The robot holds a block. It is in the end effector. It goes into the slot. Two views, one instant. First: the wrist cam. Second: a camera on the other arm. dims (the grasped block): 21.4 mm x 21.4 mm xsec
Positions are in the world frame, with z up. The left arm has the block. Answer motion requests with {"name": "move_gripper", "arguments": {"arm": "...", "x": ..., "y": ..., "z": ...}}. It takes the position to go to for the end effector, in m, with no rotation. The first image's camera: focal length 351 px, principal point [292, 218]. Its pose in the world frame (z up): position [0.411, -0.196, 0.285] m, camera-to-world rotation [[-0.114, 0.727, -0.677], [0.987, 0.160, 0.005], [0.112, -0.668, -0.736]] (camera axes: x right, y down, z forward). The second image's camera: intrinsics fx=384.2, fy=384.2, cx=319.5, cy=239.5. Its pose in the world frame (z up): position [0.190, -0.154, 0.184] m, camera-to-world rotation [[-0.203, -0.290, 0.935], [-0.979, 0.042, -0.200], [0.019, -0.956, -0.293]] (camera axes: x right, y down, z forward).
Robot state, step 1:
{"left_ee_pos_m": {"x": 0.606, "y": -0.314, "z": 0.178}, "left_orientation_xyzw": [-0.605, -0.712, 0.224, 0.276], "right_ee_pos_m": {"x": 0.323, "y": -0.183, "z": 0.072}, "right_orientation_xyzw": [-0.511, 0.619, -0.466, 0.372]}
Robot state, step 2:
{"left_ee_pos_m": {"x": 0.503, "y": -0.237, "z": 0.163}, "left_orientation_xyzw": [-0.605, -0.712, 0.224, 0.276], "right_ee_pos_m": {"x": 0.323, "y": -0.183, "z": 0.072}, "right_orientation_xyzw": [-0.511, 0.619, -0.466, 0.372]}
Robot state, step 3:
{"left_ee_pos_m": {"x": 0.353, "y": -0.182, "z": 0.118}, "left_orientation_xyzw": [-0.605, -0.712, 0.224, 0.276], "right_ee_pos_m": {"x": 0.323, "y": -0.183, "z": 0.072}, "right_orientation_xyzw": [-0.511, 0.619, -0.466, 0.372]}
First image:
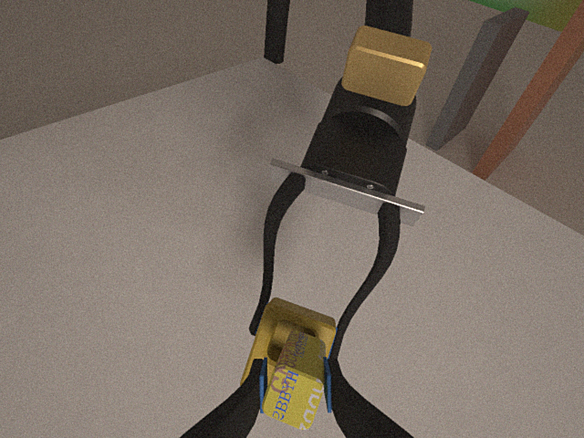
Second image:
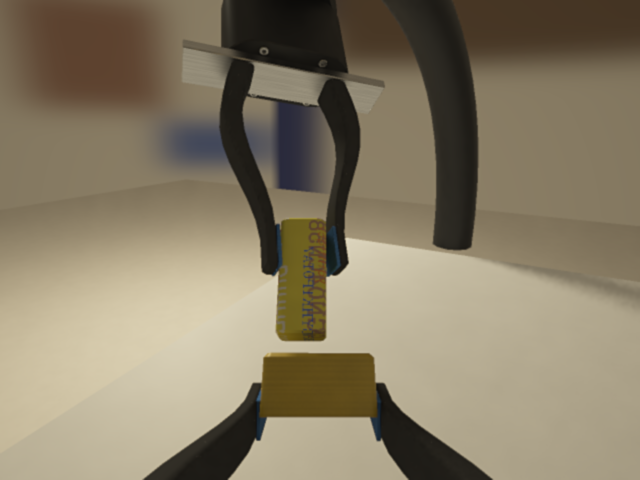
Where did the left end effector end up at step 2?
{"x": 0.503, "y": -0.237, "z": 0.163}
